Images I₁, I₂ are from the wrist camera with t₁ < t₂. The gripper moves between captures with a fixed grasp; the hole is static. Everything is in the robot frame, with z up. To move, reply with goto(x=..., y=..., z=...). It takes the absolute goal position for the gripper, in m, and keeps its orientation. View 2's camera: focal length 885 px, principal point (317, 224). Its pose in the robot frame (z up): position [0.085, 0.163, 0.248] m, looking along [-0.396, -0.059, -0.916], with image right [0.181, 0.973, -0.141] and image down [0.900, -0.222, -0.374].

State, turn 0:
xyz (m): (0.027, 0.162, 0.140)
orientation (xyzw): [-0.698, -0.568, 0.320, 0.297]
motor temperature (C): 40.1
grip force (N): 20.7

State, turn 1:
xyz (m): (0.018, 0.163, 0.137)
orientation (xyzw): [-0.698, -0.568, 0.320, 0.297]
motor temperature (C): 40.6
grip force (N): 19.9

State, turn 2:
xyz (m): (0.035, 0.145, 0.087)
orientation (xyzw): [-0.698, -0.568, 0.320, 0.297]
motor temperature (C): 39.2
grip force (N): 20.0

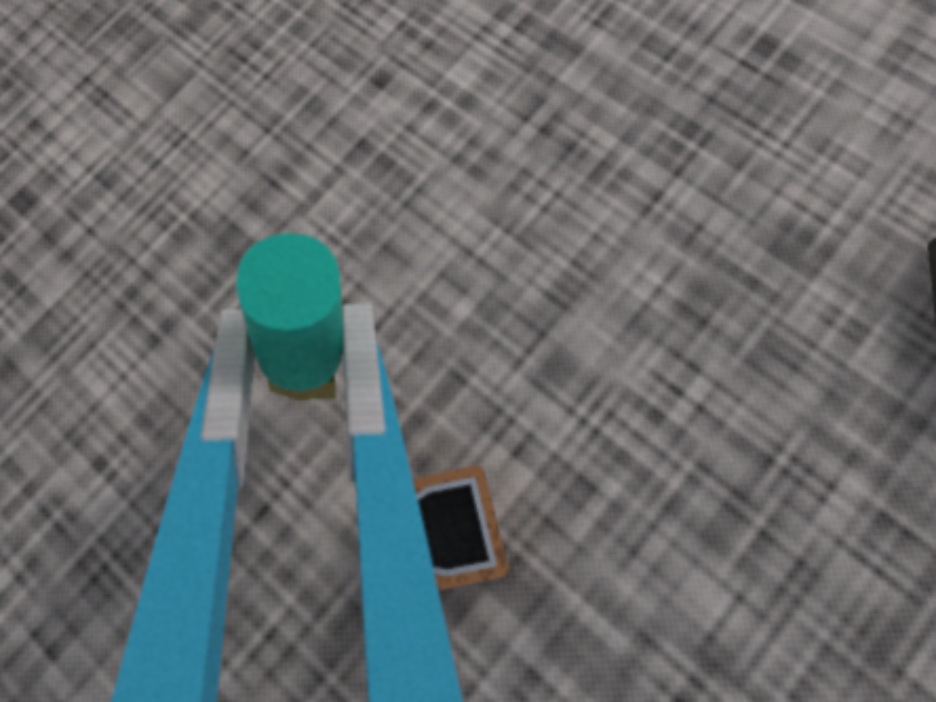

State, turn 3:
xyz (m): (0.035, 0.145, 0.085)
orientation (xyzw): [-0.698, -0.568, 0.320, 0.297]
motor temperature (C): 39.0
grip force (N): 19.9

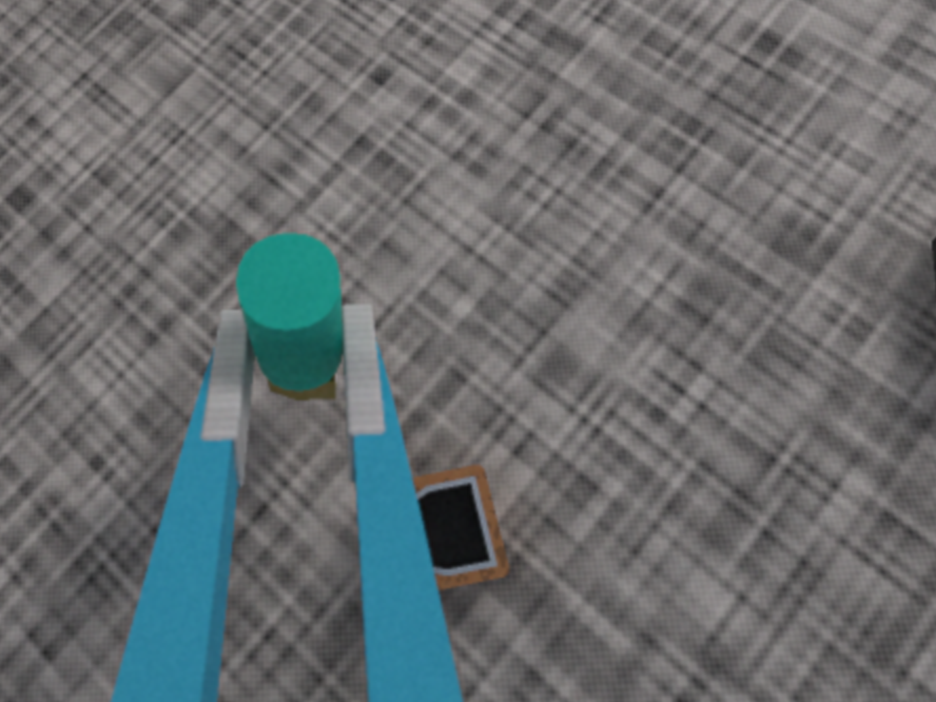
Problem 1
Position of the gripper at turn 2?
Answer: (0.035, 0.145, 0.087)
